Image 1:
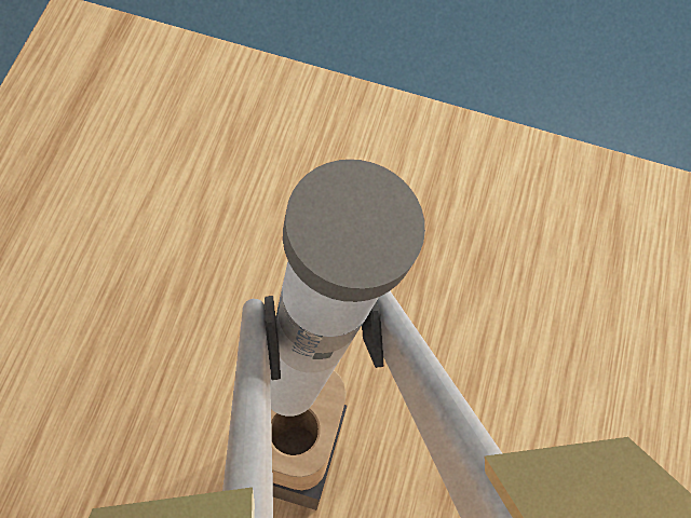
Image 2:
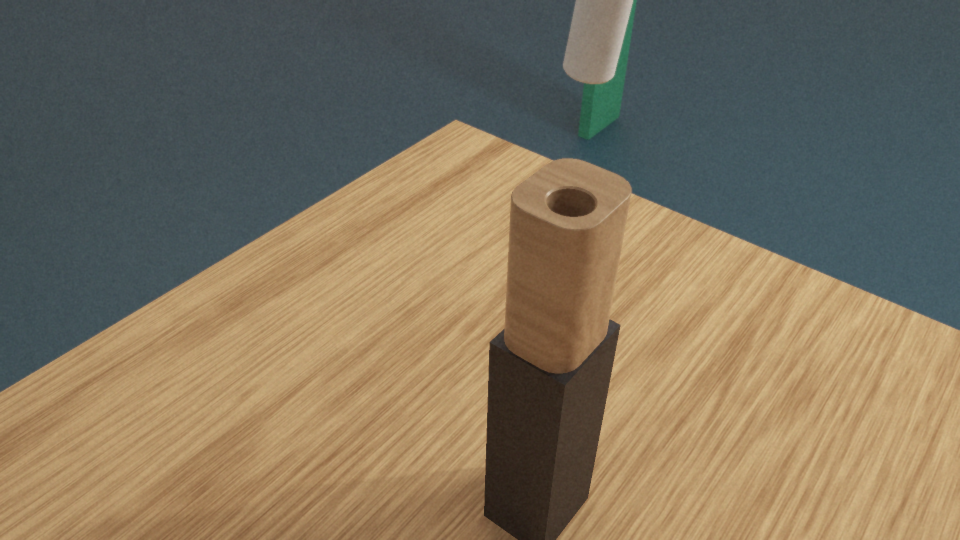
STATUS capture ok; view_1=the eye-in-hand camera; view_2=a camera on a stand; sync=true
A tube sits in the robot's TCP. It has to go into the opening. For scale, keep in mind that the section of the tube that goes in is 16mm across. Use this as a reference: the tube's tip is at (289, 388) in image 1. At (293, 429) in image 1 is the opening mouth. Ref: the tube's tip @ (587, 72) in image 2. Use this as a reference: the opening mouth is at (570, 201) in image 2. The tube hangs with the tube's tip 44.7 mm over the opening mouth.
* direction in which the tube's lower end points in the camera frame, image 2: [-0.11, 0.73, 0.67]
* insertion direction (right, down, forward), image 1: [-0.06, 0.36, 0.93]
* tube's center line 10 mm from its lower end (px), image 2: (594, 41)
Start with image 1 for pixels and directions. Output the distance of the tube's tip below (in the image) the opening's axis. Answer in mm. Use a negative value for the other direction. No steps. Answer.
-5
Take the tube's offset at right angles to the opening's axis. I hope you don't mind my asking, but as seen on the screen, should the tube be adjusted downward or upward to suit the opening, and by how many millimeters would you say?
Downward, 5 mm
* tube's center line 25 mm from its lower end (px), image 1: (297, 369)
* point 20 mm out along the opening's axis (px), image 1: (292, 421)
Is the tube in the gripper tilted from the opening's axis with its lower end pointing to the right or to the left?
left
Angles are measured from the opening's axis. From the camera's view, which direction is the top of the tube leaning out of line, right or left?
Right
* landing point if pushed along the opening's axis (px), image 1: (292, 413)
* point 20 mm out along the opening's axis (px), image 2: (576, 150)
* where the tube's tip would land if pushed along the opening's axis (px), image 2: (574, 192)
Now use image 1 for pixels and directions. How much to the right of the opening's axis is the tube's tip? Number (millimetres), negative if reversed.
0
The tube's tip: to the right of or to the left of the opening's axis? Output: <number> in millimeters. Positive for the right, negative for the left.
0
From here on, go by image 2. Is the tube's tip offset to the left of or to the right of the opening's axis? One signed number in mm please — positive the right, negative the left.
+1
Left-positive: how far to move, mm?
1 mm
